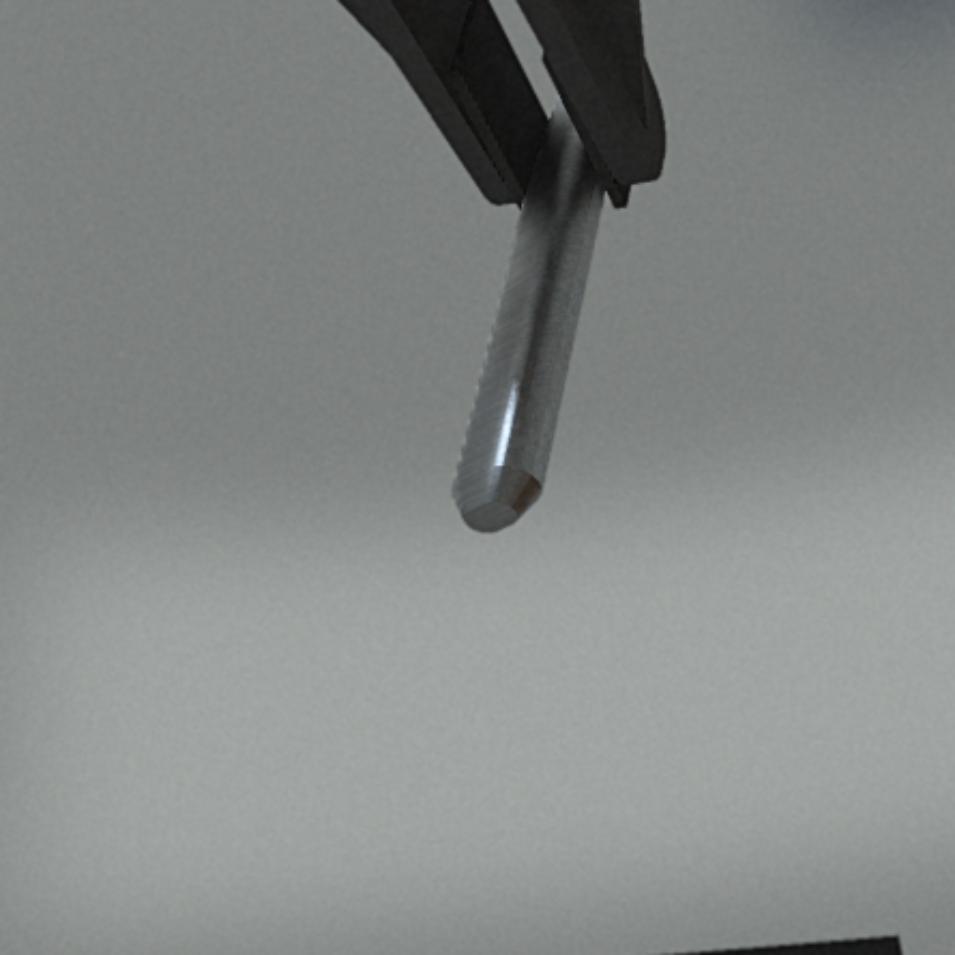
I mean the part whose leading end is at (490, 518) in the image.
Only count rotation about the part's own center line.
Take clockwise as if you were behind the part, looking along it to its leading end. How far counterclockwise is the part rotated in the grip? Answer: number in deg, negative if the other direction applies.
-24.3
